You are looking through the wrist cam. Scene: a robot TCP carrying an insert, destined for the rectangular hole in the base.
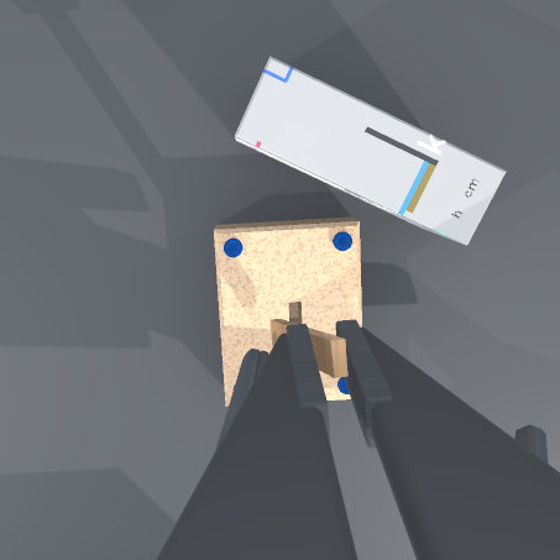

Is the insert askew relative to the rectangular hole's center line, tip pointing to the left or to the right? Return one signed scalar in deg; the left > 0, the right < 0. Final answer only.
9.5

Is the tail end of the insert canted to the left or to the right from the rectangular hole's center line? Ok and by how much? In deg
Right, 9.5 degrees

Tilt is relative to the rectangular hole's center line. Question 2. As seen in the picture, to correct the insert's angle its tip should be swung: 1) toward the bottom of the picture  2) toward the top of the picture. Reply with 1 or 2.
2

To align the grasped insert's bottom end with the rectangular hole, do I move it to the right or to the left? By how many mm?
Right, 6.2 mm

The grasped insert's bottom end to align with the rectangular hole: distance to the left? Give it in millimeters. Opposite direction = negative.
-6.2

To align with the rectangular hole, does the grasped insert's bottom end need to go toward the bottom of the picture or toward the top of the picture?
Up
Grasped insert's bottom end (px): (276, 332)
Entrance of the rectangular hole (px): (295, 315)
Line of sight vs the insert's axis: 13.2 degrees
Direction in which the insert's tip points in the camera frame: [-0.17, -0.04, 0.99]

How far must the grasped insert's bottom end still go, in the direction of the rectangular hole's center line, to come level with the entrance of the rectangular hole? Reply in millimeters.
Can't tell exactly when looking along the axis: roughly 2 to 24 mm. A look from the side would help.
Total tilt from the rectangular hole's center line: 13.3 degrees
